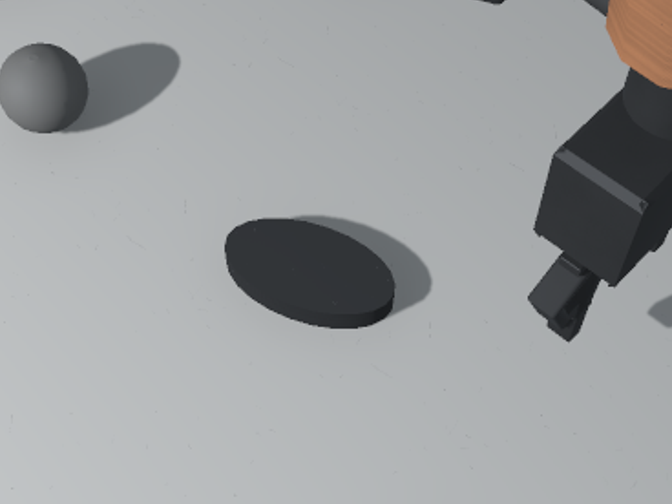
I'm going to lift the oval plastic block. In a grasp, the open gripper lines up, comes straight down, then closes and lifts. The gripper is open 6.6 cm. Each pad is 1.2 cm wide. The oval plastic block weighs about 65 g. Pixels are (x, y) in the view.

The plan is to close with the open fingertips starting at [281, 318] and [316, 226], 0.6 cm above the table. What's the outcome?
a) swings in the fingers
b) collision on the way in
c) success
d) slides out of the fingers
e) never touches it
c
